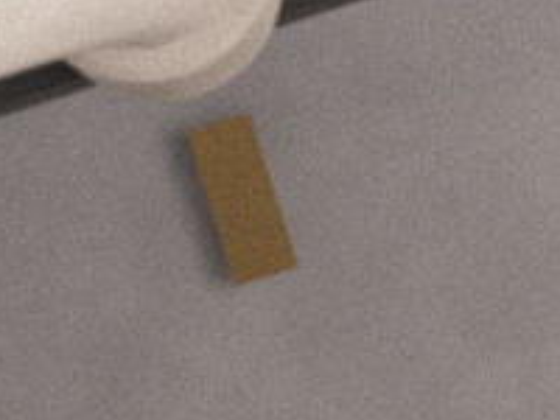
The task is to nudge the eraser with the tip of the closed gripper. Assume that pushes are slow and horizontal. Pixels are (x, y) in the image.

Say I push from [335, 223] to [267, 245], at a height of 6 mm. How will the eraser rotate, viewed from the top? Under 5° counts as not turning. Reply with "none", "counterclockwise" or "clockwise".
clockwise

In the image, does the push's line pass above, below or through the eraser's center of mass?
Below it

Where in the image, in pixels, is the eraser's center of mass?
[243, 199]

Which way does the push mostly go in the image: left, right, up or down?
left
